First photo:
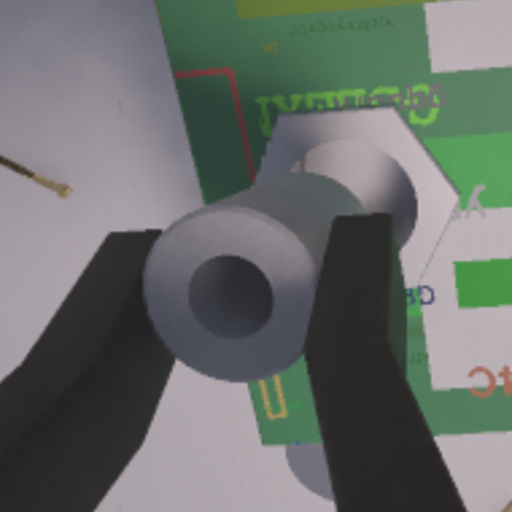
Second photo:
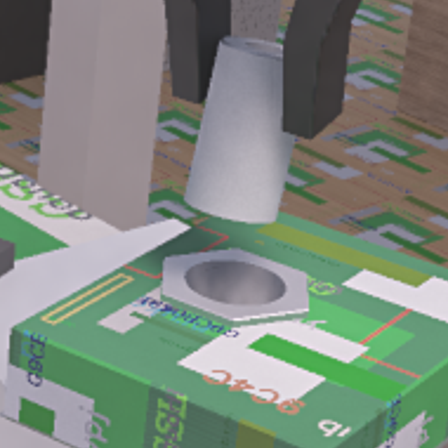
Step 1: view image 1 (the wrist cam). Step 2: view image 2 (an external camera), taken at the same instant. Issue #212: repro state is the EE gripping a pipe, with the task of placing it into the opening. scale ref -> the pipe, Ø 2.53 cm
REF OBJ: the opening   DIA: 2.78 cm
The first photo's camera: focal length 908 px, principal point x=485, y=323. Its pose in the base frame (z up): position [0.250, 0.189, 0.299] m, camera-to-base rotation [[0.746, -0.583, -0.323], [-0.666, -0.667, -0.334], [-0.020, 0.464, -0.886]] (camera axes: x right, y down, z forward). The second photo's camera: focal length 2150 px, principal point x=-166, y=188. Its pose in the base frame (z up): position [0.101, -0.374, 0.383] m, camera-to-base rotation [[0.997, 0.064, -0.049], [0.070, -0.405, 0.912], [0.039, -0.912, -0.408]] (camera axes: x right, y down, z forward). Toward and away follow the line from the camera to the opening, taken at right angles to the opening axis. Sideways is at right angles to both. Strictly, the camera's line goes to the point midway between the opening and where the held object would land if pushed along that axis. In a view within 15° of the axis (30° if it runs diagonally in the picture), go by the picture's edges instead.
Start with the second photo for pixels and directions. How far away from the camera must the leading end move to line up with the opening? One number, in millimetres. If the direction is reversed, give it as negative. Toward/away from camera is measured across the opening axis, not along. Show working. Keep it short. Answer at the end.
The second photo: leading end at x=230, y=208, opening at x=235, y=282
The first photo: leading end at x=306, y=240, opening at x=350, y=206
Let g be the gap along the axis, d the offset away from the second photo's camera, and s the offset to the right in the second photo
s ≈ -3.9 mm
In the second photo it looks 19.7 mm out along the axis: 0.9 g + 0.43 d = 19.7
In the first photo it looks -4.9 mm across the axis (right is positive): -0.86 d + 0.52 s = -4.9
Solving: g = 20.3 mm, d = 3.3 mm
Answer: -3.3
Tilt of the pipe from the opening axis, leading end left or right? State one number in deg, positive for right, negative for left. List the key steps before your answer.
Leading end at x=230, y=208
30 mm back along its center line: x=254, y=102
If it were straight, that would be at x=242, y=106
The difference has a component of 11.3 px right
At about 3.8 px/mm, that's 11.3 / 3.8 = 3.0 mm
Its back end leans asin(3.0 / 30) = 6° that way, so its leading end points left
Answer: -6
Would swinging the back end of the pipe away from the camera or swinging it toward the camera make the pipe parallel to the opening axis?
toward
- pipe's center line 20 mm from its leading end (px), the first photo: x=278, y=261
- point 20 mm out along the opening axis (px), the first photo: x=334, y=243
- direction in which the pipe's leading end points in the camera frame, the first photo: [0.04, -0.26, 0.96]
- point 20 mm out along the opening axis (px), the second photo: x=243, y=216
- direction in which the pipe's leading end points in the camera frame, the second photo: [-0.18, 0.95, 0.25]
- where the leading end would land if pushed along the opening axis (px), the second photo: x=221, y=275
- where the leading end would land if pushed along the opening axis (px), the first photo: x=325, y=202
